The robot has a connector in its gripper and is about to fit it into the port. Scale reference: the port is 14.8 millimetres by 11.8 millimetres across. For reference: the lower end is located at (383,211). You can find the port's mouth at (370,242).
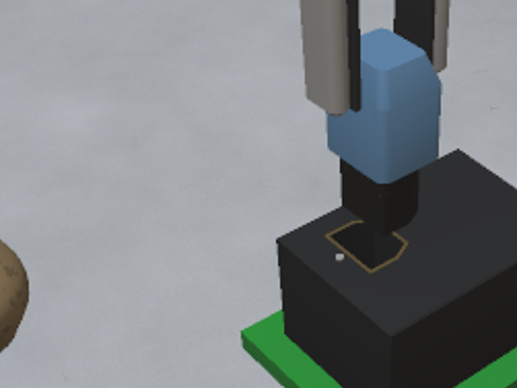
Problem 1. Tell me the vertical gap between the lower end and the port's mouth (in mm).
7.6 mm
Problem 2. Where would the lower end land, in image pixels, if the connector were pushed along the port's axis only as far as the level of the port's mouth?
(382,239)
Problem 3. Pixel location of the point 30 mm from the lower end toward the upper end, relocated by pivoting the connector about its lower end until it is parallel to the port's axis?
(385,85)
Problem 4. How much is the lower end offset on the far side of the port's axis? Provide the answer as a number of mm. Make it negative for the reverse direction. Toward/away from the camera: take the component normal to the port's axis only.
1.2
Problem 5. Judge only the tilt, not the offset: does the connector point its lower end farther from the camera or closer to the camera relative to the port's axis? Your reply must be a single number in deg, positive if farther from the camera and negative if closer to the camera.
-2
